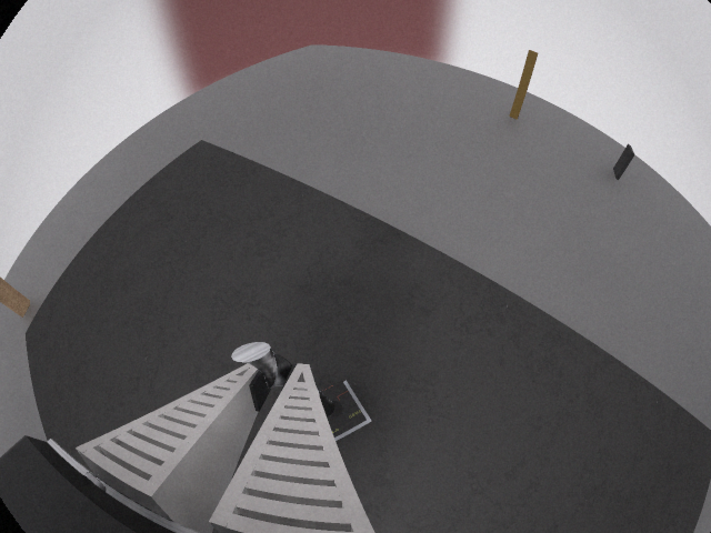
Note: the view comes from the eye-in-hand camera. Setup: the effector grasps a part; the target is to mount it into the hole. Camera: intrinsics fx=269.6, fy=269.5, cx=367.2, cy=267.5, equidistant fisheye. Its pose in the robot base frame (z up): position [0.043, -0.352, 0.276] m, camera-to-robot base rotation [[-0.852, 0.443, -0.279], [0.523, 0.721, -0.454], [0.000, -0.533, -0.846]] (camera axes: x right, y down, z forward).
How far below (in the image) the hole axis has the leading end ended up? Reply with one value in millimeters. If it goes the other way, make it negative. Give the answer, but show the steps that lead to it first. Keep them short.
Leading end at (325, 407), hole at (334, 408)
Gap along the axis ≈ 42.0 mm
Pushed straight in, it lands at (333, 410)
Its miss has a component of 1.2 px toward the bottom of the picture
Scale that way ≈ 1.12 px/mm
Offset = 1.2 / 1.12 = 1.1 mm
Final answer: 1.1

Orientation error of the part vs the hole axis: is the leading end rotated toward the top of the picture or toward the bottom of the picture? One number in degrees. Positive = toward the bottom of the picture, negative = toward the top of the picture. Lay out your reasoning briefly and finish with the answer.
Leading end at (325, 407)
50 mm back along its center line: (309, 396)
If it were straight, that would be at (312, 403)
The difference has a component of 6.4 px toward the top of the picture
At about 1.8 px/mm, that's 6.4 / 1.8 = 3.6 mm
Its tail end leans asin(3.6 / 50) = 4° that way, so its leading end points toward the bottom of the picture
Final answer: 4

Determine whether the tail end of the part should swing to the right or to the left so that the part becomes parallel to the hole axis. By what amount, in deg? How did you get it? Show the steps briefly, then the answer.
Leading end at (325, 407)
50 mm back along its center line: (309, 396)
If it were straight, that would be at (312, 403)
The difference has a component of 2.9 px to the left
At about 1.83 px/mm, that's 2.9 / 1.83 = 1.6 mm
Its tail end leans asin(1.6 / 50) = 2° that way, so its leading end points to the right
Final answer: 2 deg right

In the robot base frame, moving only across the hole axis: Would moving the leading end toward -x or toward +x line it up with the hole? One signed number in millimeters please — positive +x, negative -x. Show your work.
Move to the right ≈ 0.9 mm, along [-0.85, 0.52, 0.00]
Move toward the bottom of the picture ≈ -1.0 mm, along [0.52, 0.85, 0.00]
x: 0.9 × -0.85 + -1.0 × 0.52 = -1.3 mm
Final answer: -1.3

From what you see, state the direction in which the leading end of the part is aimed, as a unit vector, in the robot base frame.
[0.01, 0.08, -1.00]

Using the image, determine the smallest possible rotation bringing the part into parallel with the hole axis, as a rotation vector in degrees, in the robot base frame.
[-4, 1, 0]
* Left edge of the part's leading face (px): (318, 407)
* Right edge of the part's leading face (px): (332, 408)
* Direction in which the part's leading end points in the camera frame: [0.03, 0.59, 0.81]
